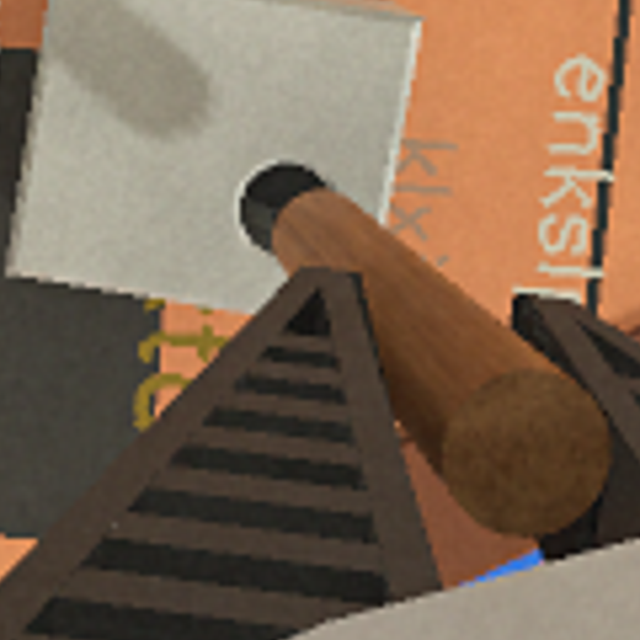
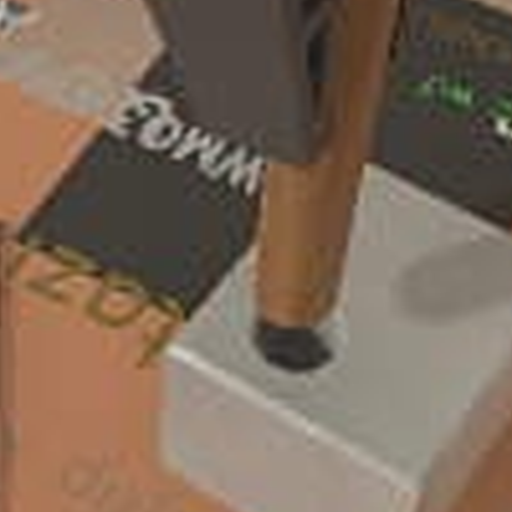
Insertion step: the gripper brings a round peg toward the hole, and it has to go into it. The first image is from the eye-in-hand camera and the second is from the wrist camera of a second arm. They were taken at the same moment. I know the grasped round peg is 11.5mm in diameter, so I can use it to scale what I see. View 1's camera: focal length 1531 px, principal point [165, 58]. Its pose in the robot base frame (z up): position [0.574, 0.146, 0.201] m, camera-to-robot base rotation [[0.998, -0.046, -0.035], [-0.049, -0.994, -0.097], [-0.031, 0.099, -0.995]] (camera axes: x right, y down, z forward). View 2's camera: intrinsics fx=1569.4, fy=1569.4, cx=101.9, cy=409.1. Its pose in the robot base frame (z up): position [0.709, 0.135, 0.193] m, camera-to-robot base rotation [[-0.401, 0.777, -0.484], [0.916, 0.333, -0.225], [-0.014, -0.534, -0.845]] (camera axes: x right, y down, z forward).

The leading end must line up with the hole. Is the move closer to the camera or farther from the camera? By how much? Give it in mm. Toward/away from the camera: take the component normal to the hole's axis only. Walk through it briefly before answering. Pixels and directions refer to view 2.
Leading end at [295, 291], hole at [298, 333]
Gap along the axis ≈ 13.7 mm
Pushed straight in, it lands at [286, 349]
Its miss has a component of 17.5 px closer to the camera
Scale that way ≈ 5.78 px/mm
Offset = 17.5 / 5.78 = 3.0 mm
Answer: 3.0 mm farther
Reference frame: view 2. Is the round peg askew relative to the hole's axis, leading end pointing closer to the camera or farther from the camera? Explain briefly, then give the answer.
If it were straight, the round peg would be seen about 37° from end-on
It's seen about 31° from end-on
Its back end leans 37 - 31 = 6° closer to the camera, so its leading end points farther from the camera
Answer: farther
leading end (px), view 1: [320, 237]
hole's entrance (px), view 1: [287, 211]
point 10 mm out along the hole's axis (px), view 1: [291, 227]
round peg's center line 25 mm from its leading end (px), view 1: [364, 283]
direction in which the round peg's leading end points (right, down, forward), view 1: [-0.07, -0.07, 0.99]
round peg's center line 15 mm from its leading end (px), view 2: [304, 230]
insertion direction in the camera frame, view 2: [0.01, 0.53, 0.85]
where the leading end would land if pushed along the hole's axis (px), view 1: [313, 214]
